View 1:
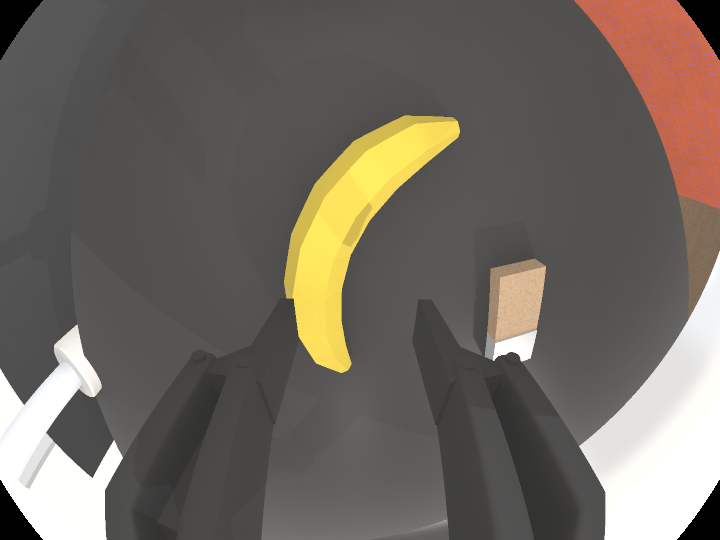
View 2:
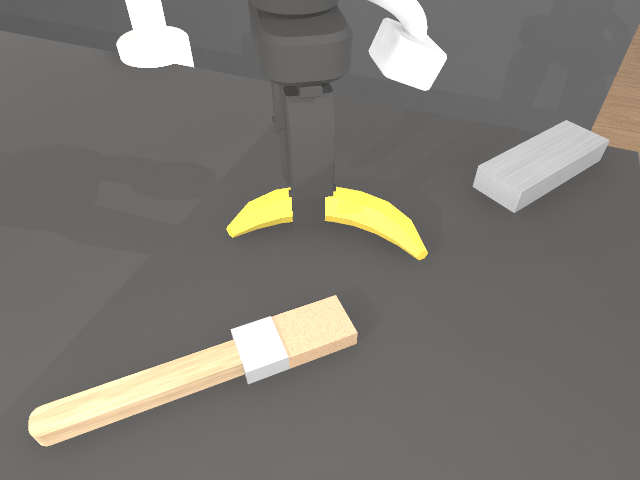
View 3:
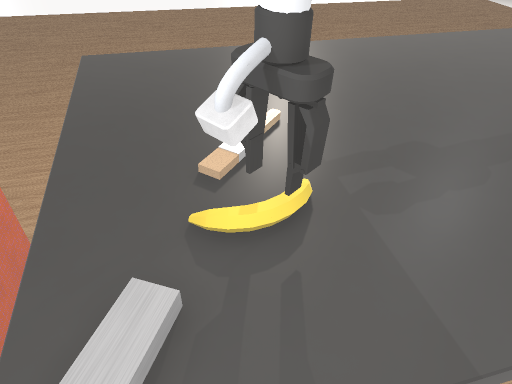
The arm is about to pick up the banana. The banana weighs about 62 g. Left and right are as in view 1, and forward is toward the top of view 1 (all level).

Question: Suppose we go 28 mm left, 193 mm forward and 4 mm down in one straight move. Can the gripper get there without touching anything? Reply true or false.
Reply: true
